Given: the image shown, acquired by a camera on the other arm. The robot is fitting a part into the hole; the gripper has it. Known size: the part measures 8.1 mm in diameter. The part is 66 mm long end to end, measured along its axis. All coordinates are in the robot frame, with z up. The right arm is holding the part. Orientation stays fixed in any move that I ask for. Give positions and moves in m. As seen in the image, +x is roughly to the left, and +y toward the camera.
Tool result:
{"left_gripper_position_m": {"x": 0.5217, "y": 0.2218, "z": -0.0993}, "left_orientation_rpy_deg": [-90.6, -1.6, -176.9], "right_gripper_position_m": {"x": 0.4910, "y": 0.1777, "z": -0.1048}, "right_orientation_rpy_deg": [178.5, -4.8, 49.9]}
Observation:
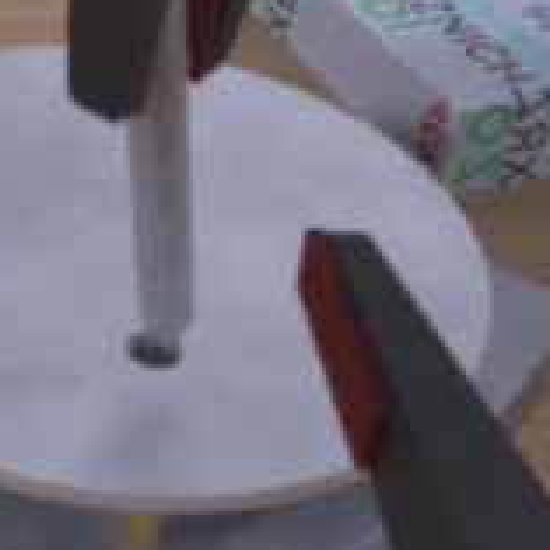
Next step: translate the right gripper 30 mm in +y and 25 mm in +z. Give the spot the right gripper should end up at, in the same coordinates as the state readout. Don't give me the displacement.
{"x": 0.4910, "y": 0.2077, "z": -0.0798}
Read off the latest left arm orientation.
[-90.6, -1.6, -176.9]
